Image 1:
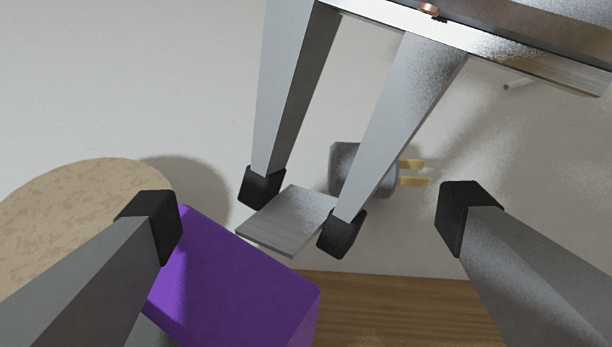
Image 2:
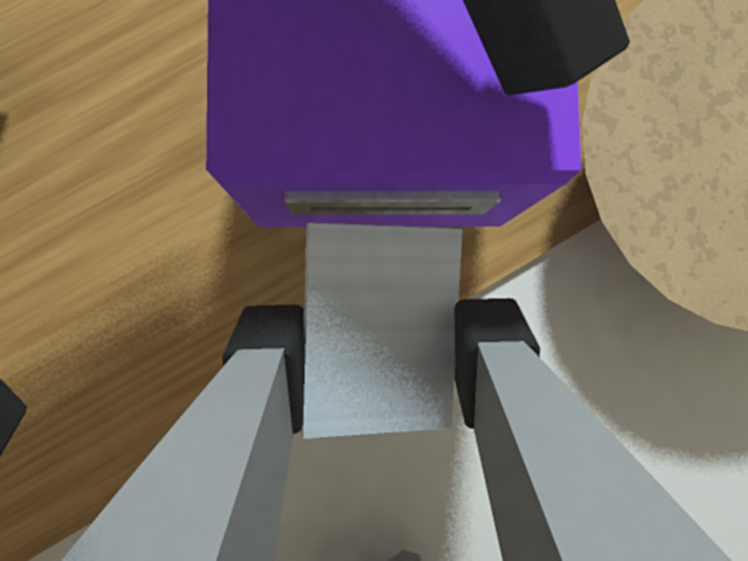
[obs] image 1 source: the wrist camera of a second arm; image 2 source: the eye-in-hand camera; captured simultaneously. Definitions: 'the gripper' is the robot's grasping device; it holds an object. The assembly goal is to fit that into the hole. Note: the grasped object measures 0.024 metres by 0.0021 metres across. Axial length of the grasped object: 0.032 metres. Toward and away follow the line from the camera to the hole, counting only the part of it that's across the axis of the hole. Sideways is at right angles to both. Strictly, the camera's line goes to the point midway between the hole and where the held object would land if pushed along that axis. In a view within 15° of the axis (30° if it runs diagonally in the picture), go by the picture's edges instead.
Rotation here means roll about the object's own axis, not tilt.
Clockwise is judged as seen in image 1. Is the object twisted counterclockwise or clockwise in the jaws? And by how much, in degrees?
counterclockwise, 17°

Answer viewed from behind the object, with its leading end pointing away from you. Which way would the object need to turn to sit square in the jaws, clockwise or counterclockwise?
counterclockwise

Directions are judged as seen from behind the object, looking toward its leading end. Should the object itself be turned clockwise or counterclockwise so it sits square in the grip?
counterclockwise
